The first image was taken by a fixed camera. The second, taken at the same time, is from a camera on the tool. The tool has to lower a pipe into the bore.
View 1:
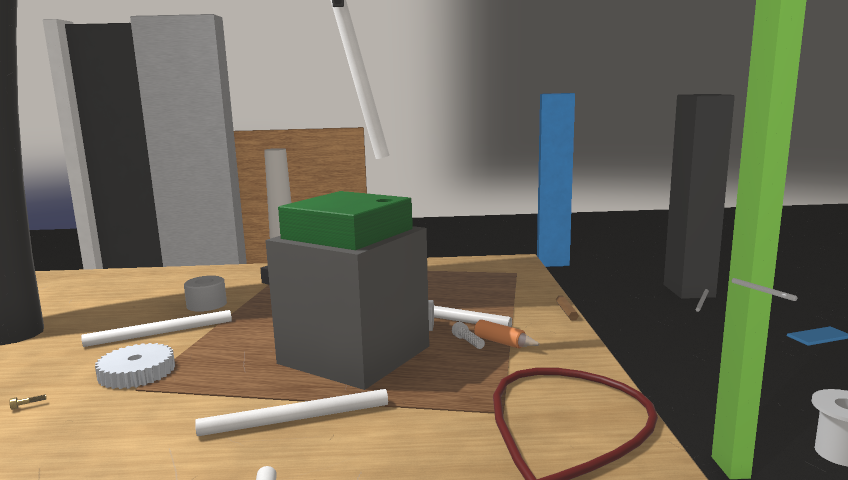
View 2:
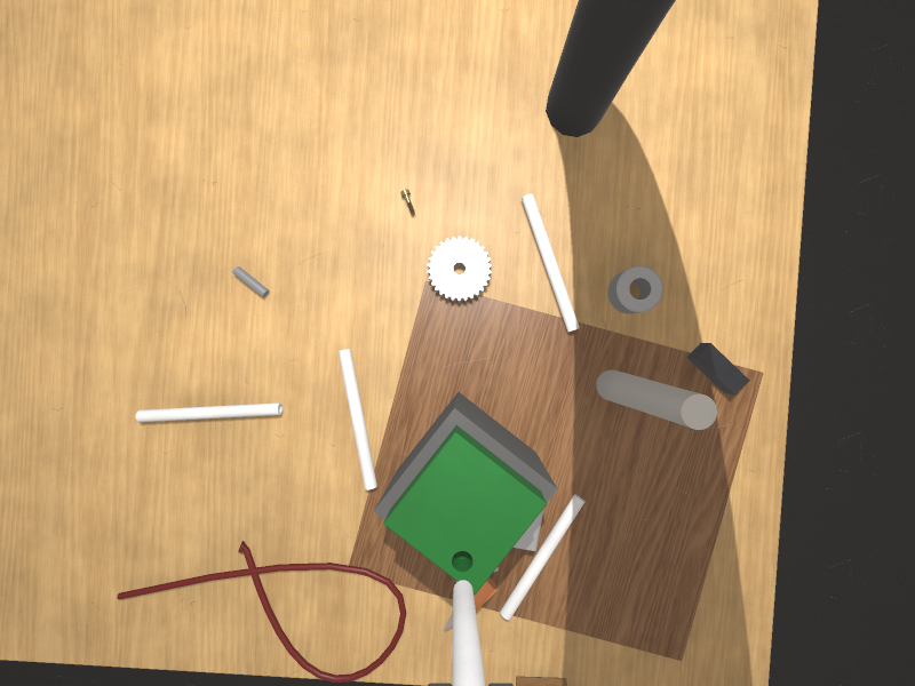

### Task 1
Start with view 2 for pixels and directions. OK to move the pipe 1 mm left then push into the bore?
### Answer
Not yet. Swing the pipe's back end 13° to the far side, pivoting on its tip. Then make that move, and guide it straight in.
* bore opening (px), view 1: (384, 200)
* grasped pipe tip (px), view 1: (382, 157)
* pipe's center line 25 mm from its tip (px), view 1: (373, 123)
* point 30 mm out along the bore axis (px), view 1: (382, 159)
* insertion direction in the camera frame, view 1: [0.03, 0.97, 0.25]
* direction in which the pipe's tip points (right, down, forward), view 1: [0.26, 0.94, 0.23]
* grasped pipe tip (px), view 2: (463, 590)
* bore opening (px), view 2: (462, 561)
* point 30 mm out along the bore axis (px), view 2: (461, 589)
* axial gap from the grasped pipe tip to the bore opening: 32 mm
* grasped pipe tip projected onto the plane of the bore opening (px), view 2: (463, 561)
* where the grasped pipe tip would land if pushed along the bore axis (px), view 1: (384, 200)
